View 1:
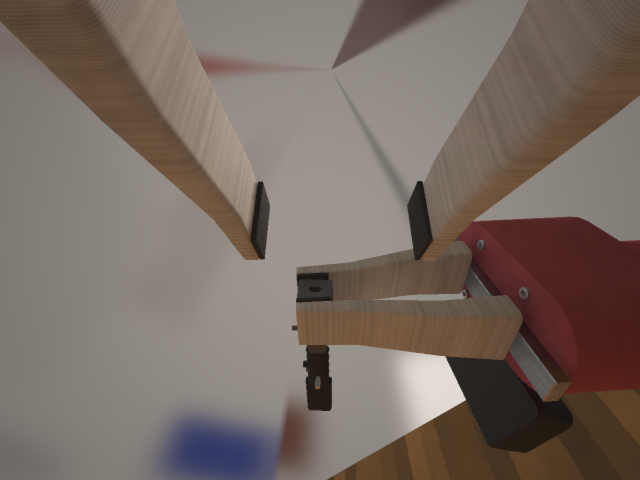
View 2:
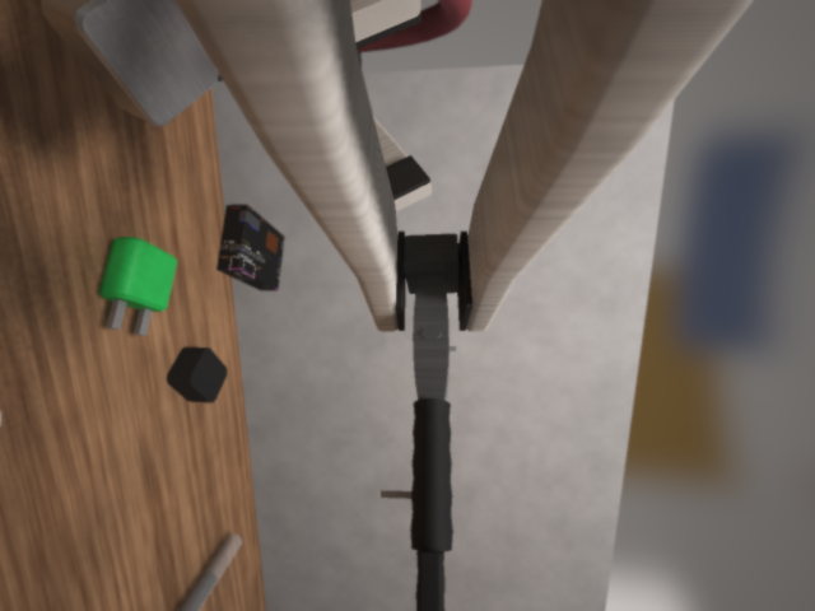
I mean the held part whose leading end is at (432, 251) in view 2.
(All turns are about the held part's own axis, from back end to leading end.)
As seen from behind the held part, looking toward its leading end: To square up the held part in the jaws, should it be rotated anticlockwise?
no
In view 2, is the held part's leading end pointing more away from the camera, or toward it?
away
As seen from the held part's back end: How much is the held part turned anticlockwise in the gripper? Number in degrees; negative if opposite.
5
